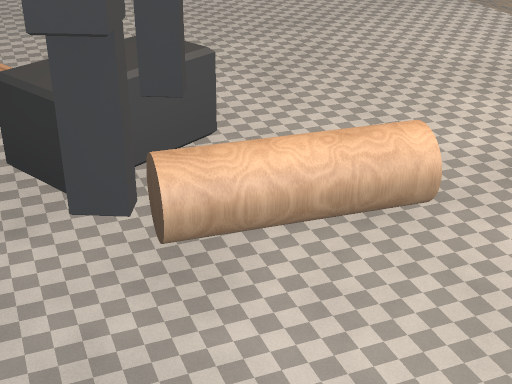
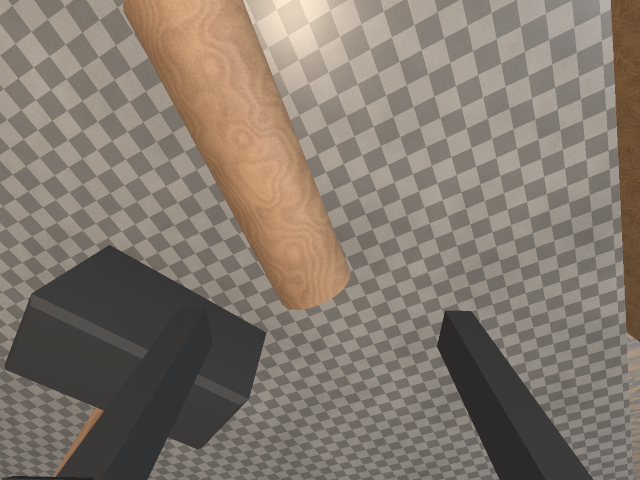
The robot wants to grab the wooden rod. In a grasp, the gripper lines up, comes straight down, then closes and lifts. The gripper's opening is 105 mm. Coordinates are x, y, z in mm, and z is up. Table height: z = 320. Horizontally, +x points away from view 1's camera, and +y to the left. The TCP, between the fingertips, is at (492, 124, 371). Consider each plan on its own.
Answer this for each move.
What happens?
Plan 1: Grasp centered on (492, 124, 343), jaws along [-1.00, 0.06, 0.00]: It slips out as the fingers close.
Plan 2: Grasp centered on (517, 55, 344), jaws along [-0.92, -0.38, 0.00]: It's held firmly, and lifts cleanly.
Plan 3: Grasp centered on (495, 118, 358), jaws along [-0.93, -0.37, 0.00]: It slips out of the fingers as they lift.
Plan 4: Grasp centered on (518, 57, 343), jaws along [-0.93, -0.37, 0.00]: It's held firmly, and lifts cleanly.
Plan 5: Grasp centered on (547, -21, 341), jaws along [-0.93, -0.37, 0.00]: The fingers miss it, and close on air.
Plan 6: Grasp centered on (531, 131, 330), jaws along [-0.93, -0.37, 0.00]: A finger hits the mallet on the way in.
